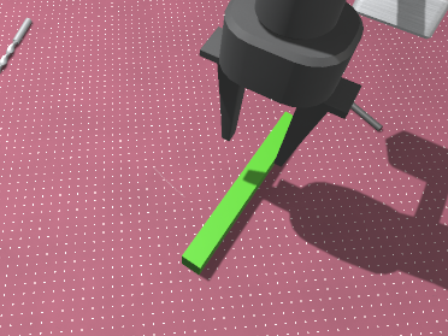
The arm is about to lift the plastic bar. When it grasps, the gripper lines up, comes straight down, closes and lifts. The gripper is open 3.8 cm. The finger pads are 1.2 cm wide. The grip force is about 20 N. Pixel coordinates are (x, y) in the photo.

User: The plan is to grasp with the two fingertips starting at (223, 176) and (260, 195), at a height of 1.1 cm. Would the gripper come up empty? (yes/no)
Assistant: no
